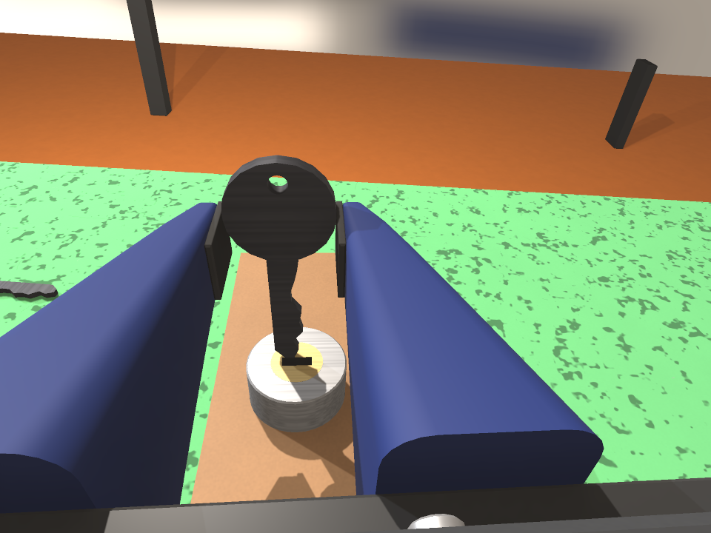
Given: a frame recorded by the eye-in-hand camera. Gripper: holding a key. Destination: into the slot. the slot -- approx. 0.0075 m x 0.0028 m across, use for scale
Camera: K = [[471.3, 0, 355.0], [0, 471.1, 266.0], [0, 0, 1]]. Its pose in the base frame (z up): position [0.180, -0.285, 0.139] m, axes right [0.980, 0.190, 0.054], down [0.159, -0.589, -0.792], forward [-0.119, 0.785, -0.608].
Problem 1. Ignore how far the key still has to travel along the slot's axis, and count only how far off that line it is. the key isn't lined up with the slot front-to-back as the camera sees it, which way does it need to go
forward, toward the camera
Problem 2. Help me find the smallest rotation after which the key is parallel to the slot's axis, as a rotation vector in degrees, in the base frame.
[0, 1, 0]
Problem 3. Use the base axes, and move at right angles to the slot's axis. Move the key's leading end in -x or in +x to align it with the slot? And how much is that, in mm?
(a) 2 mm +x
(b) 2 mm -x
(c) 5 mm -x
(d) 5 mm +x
a
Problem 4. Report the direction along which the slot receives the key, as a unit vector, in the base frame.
[0.00, 0.00, -1.00]
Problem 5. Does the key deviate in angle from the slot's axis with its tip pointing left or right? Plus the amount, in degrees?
right, 1 deg
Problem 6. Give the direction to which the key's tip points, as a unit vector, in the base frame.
[0.02, 0.00, -1.00]
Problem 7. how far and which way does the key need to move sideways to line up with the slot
2 mm right
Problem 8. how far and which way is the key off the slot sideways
2 mm left
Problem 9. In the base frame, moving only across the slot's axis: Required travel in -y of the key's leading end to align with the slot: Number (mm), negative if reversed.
2
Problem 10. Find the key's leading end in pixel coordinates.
[290, 354]
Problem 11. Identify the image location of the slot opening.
[296, 361]
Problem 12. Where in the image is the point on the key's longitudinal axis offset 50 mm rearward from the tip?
[277, 178]
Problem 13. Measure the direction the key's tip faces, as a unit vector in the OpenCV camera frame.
[-0.04, 0.79, 0.61]
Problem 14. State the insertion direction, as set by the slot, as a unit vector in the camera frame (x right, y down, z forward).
[-0.05, 0.79, 0.61]
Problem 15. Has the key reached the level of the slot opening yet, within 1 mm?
yes
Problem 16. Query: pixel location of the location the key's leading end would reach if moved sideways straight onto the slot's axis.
[296, 360]
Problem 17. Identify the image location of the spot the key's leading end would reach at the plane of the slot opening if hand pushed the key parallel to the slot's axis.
[290, 354]
